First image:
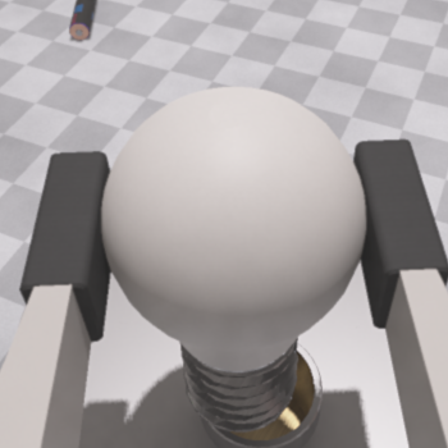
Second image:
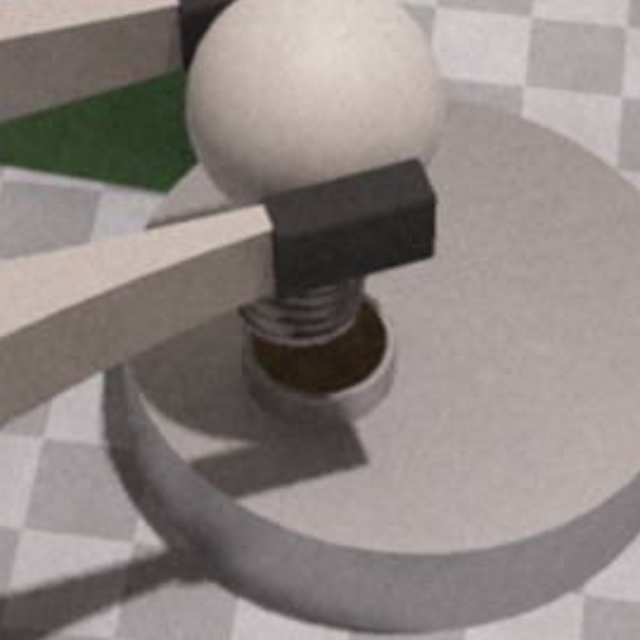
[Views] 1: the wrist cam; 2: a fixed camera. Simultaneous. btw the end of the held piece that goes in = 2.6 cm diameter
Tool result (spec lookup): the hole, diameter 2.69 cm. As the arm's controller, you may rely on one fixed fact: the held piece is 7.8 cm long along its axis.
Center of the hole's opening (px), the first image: (259, 384)
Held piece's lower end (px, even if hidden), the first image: (240, 380)
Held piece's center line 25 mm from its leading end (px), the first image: (238, 316)
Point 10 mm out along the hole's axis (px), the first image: (259, 364)
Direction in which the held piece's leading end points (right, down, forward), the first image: [0.02, 0.77, 0.64]
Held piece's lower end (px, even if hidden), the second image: (297, 297)
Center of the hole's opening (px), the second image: (319, 339)
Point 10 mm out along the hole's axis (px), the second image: (320, 307)
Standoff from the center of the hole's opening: 8.7 mm
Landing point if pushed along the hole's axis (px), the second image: (296, 325)
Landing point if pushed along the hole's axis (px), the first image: (241, 398)

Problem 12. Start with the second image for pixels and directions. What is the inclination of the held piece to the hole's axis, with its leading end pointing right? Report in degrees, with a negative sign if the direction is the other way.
-3

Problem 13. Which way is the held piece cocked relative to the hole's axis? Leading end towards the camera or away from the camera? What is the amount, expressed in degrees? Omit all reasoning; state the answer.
1 deg towards

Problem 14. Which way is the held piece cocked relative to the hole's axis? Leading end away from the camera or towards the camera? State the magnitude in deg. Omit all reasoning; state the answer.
1 deg towards

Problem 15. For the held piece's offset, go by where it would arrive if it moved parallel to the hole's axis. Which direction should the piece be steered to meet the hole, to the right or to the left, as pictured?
It should be steered to the right.

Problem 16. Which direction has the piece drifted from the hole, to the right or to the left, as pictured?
It has drifted to the left.

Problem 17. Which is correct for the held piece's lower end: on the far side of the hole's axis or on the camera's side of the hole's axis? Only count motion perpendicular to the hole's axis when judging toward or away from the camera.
Far side

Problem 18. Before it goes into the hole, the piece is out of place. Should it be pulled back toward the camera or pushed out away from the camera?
Pulled back

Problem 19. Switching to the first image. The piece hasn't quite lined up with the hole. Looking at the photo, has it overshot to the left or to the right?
It has overshot to the left.

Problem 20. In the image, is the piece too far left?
Yes

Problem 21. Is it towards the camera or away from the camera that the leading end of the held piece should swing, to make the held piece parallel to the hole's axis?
Away

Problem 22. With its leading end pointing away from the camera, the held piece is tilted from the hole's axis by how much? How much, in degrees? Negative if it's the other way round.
-3
